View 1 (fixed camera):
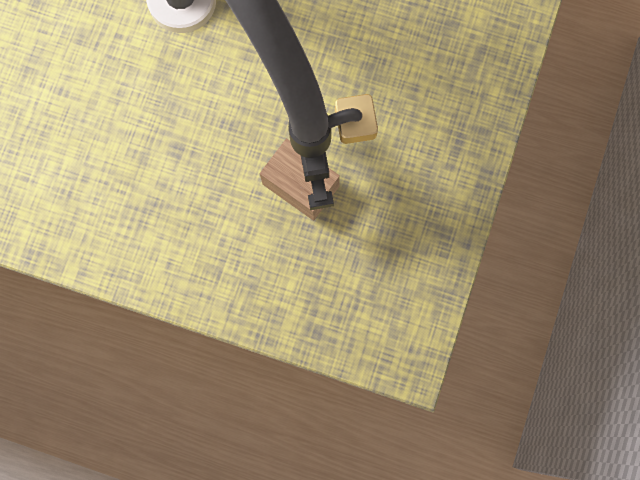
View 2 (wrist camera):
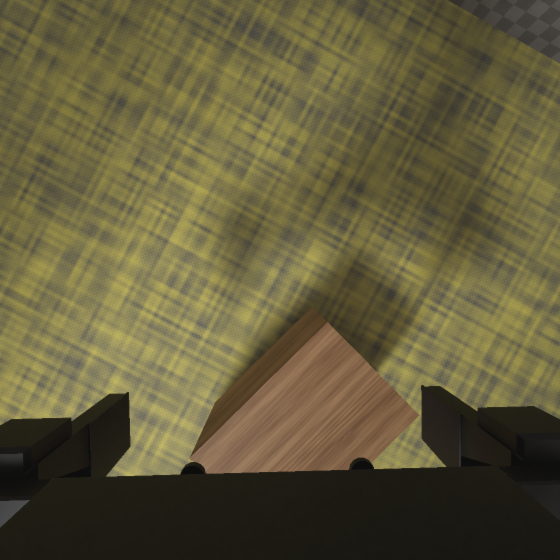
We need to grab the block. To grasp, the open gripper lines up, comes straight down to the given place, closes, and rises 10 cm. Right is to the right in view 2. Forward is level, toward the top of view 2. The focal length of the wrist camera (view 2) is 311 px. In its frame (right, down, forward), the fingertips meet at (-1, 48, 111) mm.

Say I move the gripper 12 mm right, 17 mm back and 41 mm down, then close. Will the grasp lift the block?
Yes.

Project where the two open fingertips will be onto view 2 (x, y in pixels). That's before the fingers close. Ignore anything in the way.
(193, 414) and (404, 409)

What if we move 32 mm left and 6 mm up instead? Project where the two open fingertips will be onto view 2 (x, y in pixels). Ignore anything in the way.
(24, 427) and (334, 420)

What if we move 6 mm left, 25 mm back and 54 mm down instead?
(165, 417) and (361, 412)

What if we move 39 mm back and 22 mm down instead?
(154, 486) and (396, 479)

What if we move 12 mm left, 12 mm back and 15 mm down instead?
(118, 431) and (375, 424)

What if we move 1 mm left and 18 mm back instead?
(128, 470) and (418, 462)

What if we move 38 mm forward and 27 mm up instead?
(79, 324) and (470, 316)

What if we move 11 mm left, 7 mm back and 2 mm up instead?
(94, 442) and (392, 434)

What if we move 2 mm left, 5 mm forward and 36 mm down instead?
(160, 371) and (380, 366)
